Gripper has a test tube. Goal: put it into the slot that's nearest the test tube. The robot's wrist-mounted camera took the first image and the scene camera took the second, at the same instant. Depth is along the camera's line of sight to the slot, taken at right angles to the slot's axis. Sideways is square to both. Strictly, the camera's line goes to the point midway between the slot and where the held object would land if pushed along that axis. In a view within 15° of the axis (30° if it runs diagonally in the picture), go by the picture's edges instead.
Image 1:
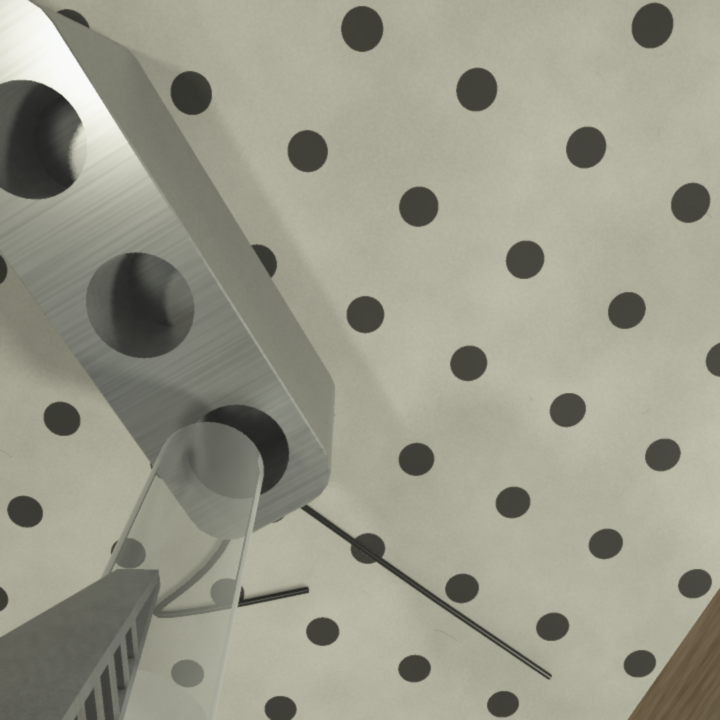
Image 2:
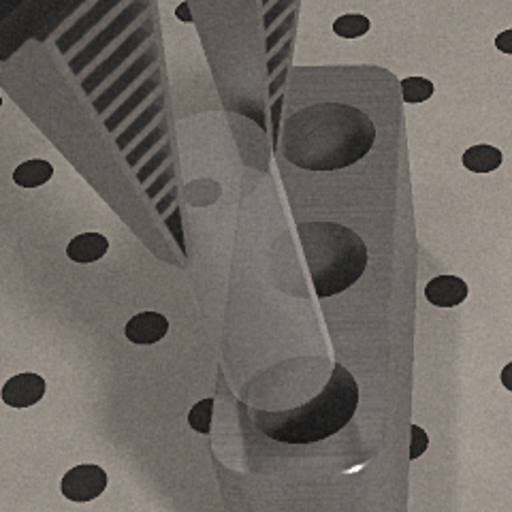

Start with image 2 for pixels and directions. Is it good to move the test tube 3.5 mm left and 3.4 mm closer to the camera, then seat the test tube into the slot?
No. That move goes the wrong way. Tilt the test tube's tail end 4.7° right and 5.3° farther from the camera, pivoting on its tip. Shift the test tube 3.5 mm right and 3.4 mm closer to the camera. Then push it straight in.
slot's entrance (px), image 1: (238, 452)
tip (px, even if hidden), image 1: (211, 466)
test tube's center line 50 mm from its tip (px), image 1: (159, 624)
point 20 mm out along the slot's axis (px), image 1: (224, 489)
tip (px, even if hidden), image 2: (280, 366)
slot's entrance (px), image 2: (303, 398)
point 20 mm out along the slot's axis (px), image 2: (292, 341)
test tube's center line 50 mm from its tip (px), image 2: (231, 228)
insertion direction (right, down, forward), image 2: [0.05, 0.63, 0.78]
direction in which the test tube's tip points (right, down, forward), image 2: [0.11, 0.54, 0.83]
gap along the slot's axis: 8.3 mm
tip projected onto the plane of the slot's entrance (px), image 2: (285, 390)
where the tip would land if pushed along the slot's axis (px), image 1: (218, 452)
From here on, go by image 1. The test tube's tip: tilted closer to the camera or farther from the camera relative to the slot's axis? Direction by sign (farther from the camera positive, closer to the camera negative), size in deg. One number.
-6.5
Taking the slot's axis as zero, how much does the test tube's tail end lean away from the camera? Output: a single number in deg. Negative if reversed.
6.5
